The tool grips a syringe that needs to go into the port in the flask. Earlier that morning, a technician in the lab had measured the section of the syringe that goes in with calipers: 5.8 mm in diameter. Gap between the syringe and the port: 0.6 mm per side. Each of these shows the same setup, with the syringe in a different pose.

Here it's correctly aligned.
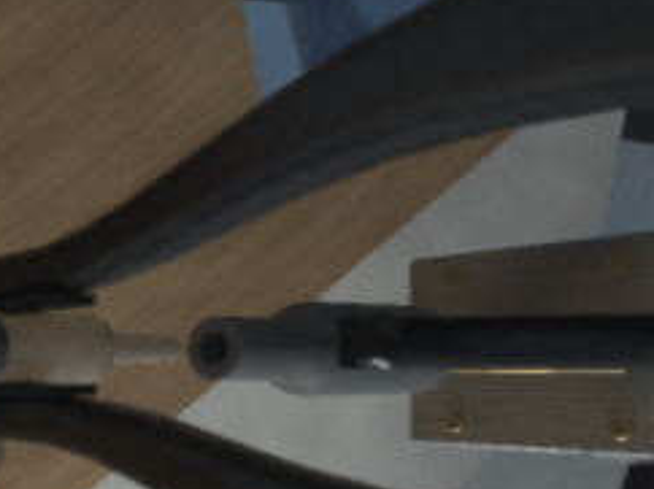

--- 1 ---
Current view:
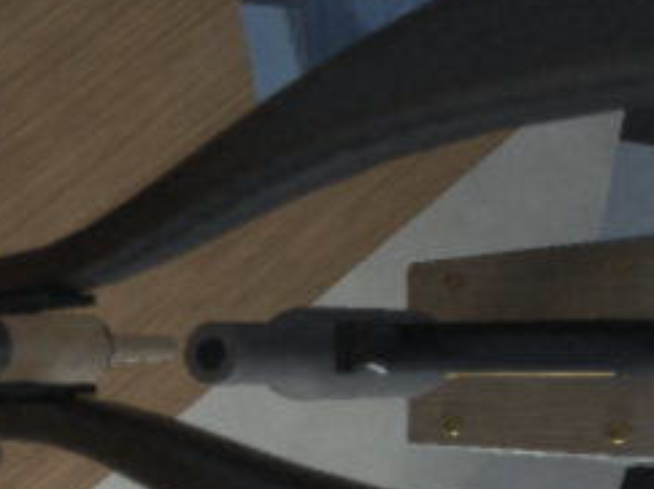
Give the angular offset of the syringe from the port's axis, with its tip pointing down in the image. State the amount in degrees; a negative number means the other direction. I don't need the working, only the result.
0

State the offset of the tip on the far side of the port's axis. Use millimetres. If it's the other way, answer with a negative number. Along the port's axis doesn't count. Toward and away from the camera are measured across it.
0.7

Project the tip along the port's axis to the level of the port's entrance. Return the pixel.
(206, 347)
